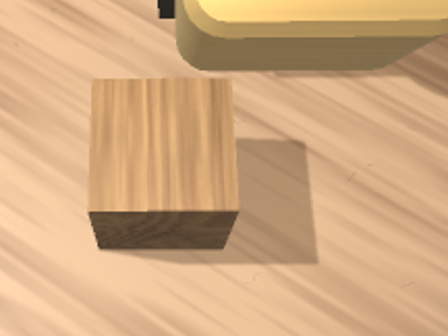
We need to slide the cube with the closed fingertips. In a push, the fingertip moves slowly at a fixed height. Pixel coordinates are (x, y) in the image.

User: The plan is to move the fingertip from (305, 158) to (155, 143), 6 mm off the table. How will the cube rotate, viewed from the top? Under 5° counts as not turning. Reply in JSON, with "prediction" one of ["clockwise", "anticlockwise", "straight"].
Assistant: {"prediction": "anticlockwise"}
